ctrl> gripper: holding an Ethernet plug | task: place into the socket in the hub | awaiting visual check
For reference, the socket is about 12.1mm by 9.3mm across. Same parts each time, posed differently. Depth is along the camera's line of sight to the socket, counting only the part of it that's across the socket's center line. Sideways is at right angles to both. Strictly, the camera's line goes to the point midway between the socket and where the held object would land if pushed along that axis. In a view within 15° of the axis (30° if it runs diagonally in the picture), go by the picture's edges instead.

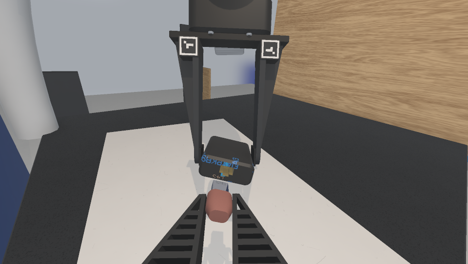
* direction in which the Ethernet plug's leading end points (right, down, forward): [-0.06, -0.26, 0.96]

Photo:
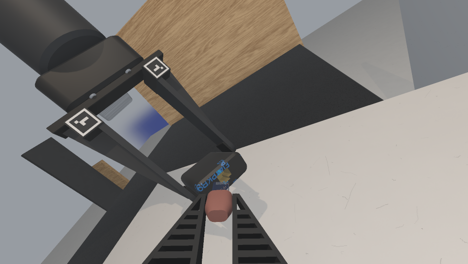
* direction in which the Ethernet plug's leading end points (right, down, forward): [0.00, -0.24, 0.97]

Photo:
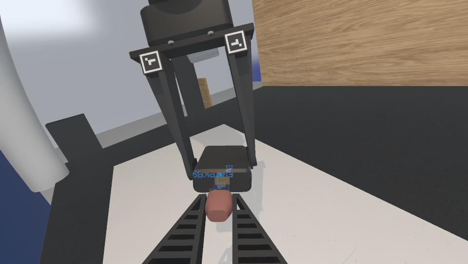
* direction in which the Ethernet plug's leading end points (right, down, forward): [0.00, -0.24, 0.97]

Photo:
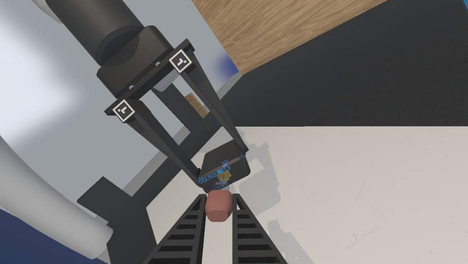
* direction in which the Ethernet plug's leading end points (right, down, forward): [0.00, -0.24, 0.97]

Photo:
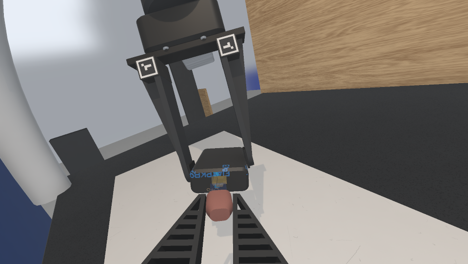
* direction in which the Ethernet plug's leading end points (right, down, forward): [-0.12, -0.18, 0.98]

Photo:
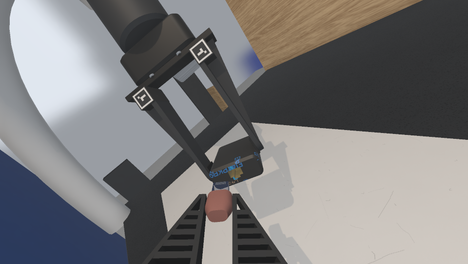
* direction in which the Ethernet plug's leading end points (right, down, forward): [0.00, -0.24, 0.97]

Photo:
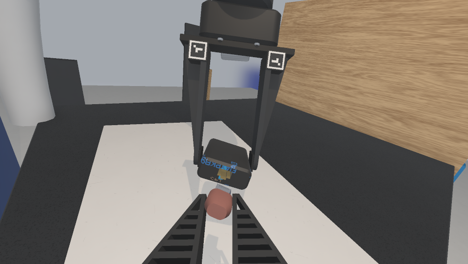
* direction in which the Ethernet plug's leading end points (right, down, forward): [0.04, -0.04, 1.00]

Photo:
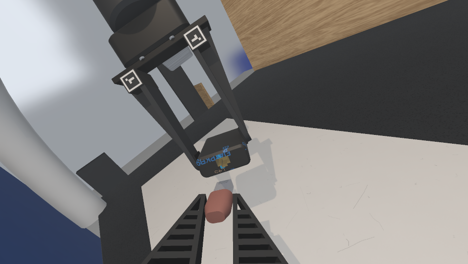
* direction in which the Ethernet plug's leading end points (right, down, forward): [0.13, -0.30, 0.94]
